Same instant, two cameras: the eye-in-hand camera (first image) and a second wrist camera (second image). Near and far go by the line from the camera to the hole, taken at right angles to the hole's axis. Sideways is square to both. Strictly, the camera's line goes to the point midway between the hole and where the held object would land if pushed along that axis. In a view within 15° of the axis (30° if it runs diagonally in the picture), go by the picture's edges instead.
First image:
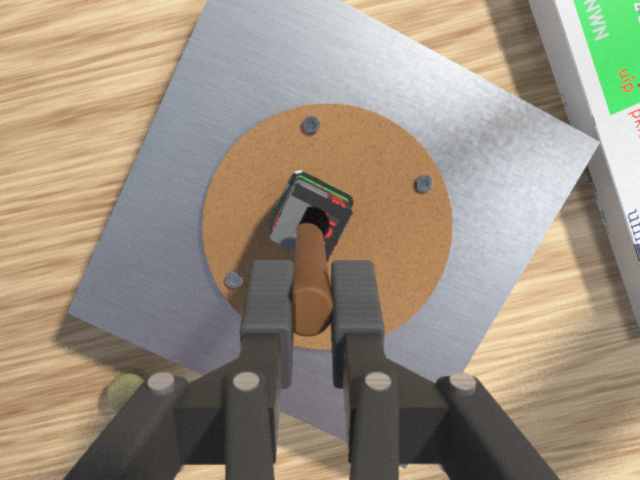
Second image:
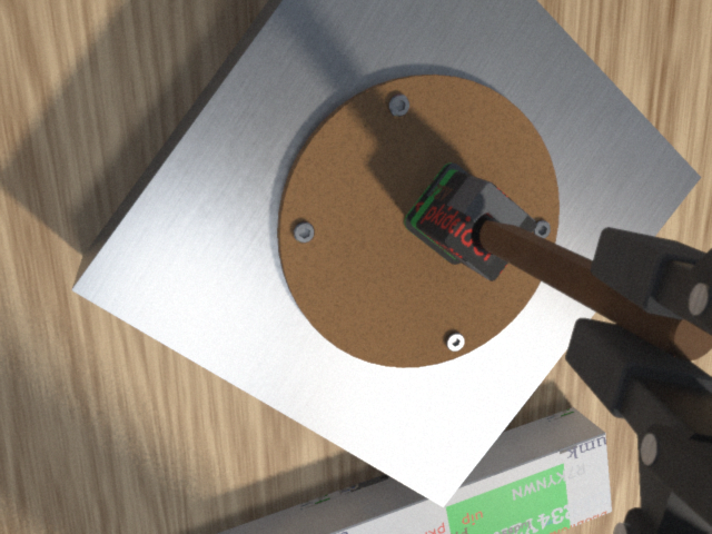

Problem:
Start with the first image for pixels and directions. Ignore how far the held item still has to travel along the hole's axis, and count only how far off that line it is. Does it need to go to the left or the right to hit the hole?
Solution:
right
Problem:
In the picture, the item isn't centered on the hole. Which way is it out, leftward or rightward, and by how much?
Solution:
Leftward, 1.5 mm
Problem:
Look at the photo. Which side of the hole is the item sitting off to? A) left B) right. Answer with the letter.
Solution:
A
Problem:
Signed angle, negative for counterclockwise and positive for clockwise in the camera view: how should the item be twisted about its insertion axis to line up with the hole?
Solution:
27°
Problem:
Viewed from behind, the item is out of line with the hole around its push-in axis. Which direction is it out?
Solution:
Counterclockwise
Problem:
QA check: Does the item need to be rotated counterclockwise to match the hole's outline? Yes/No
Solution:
No
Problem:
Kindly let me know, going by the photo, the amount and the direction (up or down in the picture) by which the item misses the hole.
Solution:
Down, 3.3 mm
